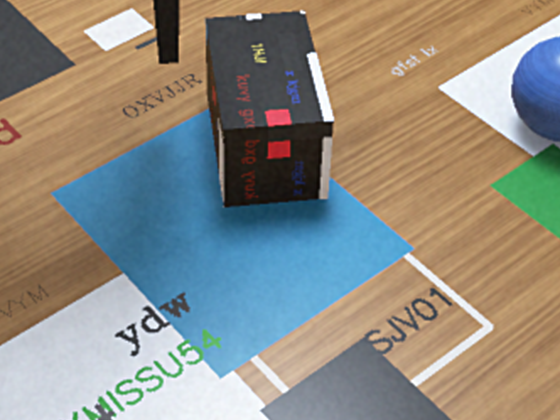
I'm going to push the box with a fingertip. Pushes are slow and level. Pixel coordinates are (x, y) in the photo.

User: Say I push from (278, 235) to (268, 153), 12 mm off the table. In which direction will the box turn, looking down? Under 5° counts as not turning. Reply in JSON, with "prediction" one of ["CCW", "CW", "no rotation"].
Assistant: {"prediction": "no rotation"}
